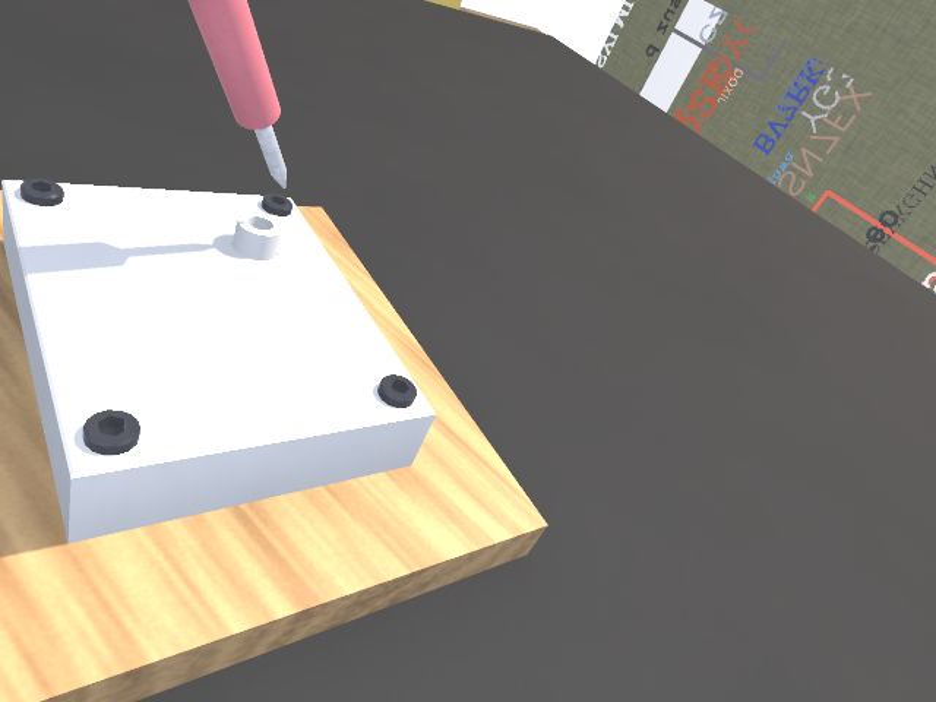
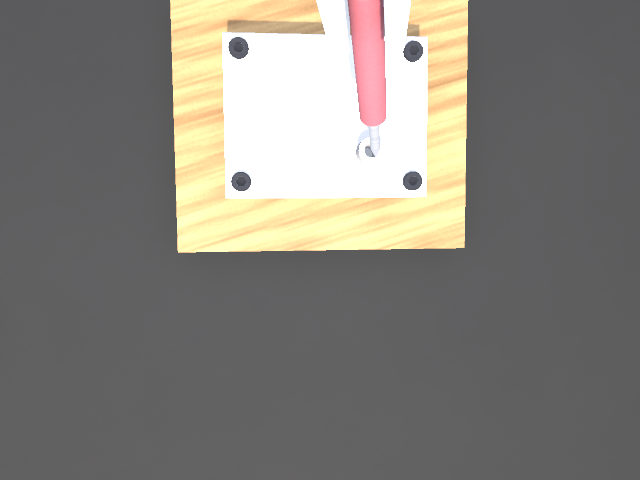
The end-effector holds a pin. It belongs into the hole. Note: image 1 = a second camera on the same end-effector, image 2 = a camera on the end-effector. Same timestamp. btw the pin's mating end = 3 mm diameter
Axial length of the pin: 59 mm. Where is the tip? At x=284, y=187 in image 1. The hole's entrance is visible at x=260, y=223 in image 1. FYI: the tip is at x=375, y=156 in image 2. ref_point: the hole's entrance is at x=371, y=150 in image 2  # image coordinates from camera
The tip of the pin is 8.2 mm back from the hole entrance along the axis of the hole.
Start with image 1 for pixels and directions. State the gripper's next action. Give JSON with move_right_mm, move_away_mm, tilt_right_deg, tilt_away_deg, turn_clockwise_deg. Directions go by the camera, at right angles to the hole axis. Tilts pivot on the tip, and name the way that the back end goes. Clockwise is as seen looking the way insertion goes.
{"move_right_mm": -2.8, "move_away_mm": -1.1, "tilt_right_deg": 21, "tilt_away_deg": 26, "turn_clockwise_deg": 0}

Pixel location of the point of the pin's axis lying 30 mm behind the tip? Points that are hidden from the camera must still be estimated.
x=237, y=55

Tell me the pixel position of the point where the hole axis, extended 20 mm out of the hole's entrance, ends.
x=281, y=127

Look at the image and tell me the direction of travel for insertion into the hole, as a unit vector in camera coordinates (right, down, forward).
[-0.36, 0.75, 0.56]

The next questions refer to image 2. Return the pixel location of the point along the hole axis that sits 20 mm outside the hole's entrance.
x=384, y=141

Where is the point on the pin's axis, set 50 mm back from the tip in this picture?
x=366, y=18

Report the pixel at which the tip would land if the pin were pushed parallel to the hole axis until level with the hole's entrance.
x=370, y=159

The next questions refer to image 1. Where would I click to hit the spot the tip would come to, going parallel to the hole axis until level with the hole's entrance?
x=275, y=224
